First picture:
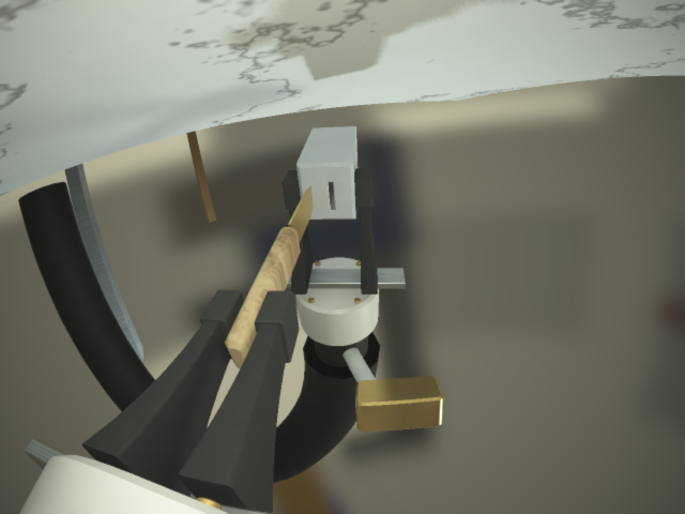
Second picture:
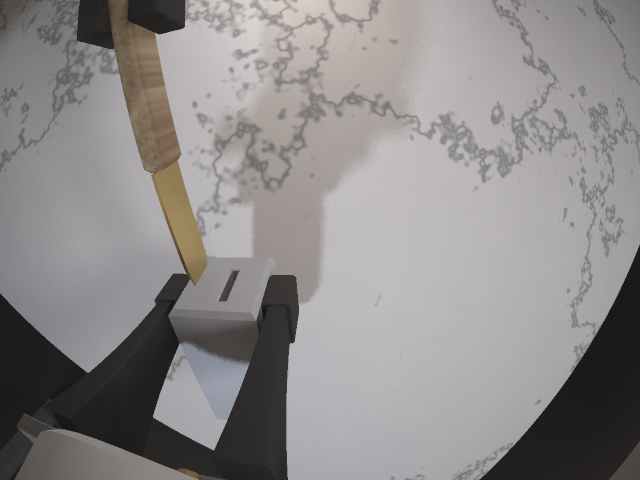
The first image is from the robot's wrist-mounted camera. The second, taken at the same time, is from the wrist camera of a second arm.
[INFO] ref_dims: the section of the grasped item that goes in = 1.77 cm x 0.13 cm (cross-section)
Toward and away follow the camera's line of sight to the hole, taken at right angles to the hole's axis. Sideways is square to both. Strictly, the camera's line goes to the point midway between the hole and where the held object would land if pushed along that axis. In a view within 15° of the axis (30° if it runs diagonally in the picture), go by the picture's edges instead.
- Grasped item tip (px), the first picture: [311, 196]
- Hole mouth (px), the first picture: [331, 196]
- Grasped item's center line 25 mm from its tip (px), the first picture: [301, 218]
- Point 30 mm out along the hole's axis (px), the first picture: [327, 222]
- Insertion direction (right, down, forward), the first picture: [0.07, -0.63, 0.77]
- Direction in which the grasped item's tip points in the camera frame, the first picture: [0.16, -0.63, 0.76]
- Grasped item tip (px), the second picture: [201, 274]
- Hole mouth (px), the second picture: [229, 284]
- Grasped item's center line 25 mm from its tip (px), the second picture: [181, 218]
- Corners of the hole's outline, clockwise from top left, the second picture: [231, 270], [239, 270], [225, 300], [217, 300]
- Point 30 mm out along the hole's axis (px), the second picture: [213, 213]
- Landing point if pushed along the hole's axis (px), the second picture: [203, 281]
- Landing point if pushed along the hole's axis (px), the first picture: [312, 194]
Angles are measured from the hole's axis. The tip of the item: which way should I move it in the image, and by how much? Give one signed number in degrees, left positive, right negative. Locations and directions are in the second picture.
5.1°
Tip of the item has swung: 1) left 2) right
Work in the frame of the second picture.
2
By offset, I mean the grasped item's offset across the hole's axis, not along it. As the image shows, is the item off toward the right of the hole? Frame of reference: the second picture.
No
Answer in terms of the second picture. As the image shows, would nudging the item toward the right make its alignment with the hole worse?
No
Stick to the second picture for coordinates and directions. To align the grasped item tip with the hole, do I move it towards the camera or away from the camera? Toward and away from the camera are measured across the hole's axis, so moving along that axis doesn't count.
Towards
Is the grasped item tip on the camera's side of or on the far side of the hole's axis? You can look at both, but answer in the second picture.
Far side
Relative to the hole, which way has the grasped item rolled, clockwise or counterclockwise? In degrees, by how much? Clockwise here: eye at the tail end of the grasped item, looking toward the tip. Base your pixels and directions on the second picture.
0.0 degrees
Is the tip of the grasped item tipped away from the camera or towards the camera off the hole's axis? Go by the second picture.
Towards
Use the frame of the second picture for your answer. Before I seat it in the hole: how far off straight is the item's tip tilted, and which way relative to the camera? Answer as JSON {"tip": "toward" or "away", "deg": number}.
{"tip": "toward", "deg": 2.5}
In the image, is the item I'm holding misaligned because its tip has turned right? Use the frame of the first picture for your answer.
Yes
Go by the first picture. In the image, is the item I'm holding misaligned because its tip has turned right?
Yes
